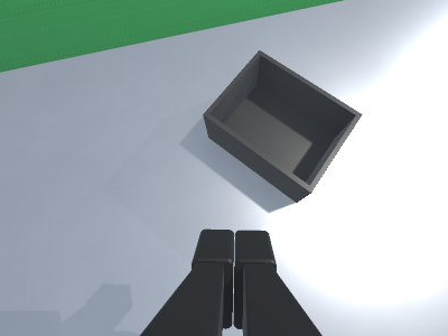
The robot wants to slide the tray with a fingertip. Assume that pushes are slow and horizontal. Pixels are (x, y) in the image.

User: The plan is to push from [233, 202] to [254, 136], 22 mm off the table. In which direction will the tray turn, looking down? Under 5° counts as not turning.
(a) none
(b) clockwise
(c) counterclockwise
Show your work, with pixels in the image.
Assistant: In the image, it goes mostly up.
The center of mass is at [277, 129].
The push's line passes left of the center of mass.
Pushing up, left of the center of mass, turns it clockwise.
Answer: b
